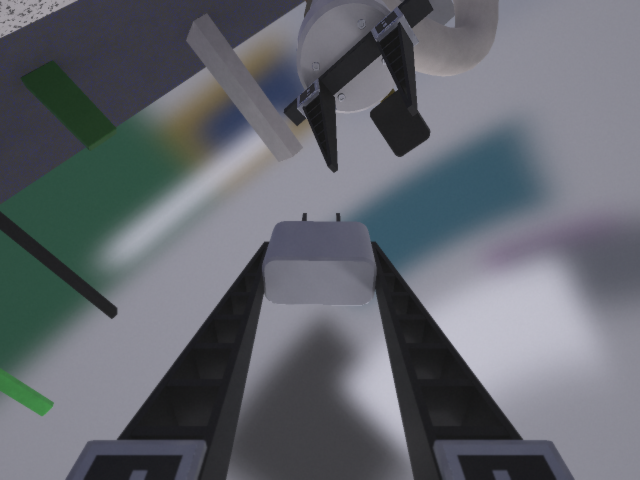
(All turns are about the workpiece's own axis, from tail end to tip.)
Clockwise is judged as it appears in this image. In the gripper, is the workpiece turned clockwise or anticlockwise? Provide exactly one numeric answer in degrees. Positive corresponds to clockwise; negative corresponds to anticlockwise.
0
